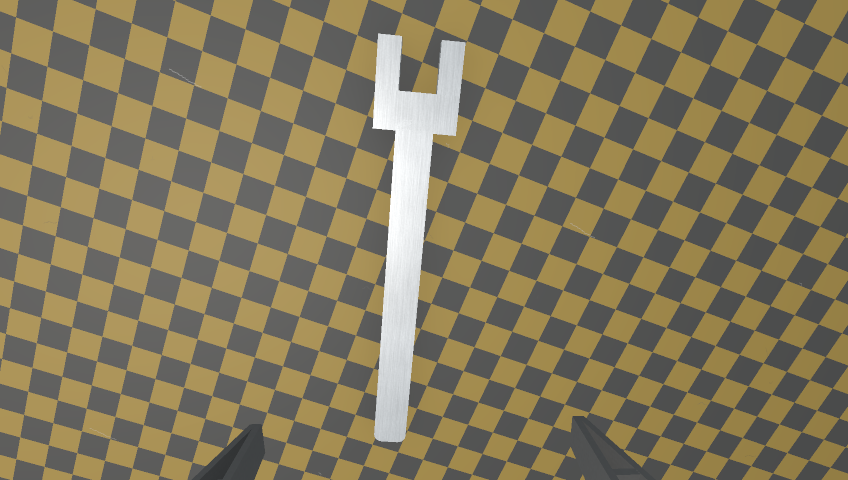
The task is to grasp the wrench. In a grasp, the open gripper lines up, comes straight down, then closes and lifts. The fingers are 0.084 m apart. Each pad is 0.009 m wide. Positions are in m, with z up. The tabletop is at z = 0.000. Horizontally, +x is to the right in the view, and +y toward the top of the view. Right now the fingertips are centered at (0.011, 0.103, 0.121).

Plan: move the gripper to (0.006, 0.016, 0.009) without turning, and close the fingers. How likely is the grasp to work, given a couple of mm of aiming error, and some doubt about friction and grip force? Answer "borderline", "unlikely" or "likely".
borderline

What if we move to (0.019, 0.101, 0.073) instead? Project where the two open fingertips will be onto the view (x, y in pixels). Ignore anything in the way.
(327, 355) and (549, 350)

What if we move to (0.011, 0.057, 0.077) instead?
(311, 459) and (522, 453)

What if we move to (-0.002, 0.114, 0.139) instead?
(172, 457) and (547, 447)

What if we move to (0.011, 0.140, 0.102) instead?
(272, 285) and (559, 280)
